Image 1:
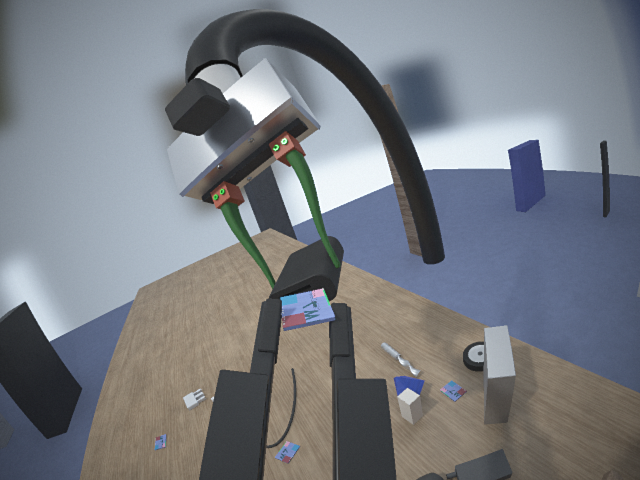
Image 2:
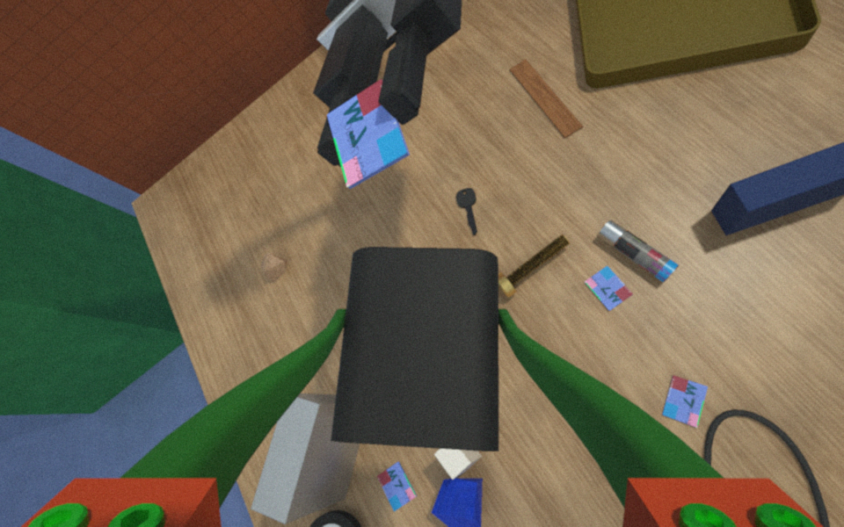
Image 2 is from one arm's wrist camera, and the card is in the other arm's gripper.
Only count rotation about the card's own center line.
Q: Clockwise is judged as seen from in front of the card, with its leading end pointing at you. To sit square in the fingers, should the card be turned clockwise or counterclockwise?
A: counterclockwise
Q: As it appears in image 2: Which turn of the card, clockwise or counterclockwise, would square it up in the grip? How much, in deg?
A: counterclockwise, 14°
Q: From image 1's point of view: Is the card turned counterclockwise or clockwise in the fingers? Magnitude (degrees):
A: counterclockwise, 14°
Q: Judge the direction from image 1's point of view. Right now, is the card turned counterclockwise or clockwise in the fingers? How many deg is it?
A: counterclockwise, 14°
